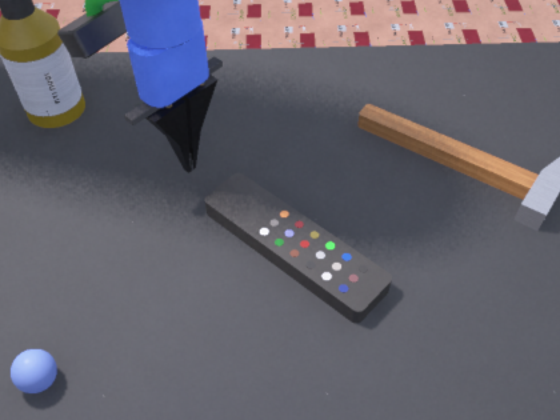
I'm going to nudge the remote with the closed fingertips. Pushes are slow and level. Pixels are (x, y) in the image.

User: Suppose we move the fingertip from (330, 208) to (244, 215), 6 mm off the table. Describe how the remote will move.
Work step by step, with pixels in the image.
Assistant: In the image, it goes mostly left.
The center of mass is at (293, 242).
The push's line passes above the center of mass.
Pushing left, above the center of mass, turns it counterclockwise.
Answer: It slides, and turns counterclockwise by about 20° (seen from above).
